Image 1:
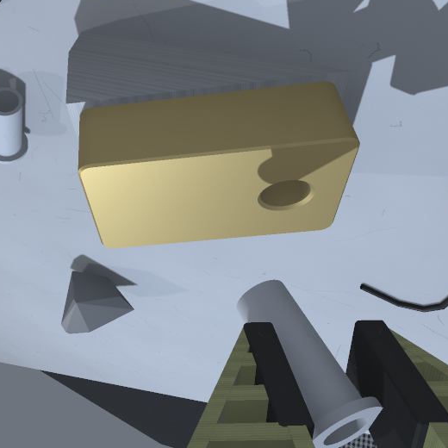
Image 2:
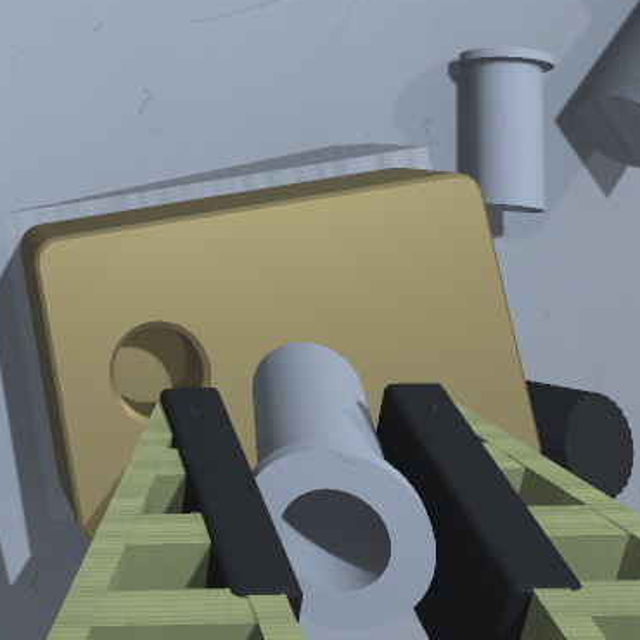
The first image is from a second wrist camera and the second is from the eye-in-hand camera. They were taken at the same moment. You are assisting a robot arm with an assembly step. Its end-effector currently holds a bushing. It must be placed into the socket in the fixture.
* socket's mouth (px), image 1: (286, 196)
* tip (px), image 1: (260, 297)
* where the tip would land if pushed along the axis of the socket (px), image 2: (238, 347)
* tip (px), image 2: (307, 393)
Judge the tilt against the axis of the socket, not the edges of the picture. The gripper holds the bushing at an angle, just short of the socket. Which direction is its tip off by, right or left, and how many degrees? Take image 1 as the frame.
Left, 20 degrees
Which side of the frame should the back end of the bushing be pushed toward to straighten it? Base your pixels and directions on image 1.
Left
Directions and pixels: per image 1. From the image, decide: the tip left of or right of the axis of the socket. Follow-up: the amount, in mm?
left, 12.9 mm
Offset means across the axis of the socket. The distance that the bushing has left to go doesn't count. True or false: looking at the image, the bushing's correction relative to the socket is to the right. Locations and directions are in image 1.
True
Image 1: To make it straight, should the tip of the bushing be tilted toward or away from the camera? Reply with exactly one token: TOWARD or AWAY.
TOWARD
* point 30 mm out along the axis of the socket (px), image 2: (219, 431)
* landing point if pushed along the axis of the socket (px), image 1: (240, 204)
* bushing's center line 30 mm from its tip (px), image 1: (336, 417)
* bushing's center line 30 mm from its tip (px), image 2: (331, 523)
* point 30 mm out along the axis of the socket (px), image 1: (315, 300)
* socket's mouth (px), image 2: (160, 373)
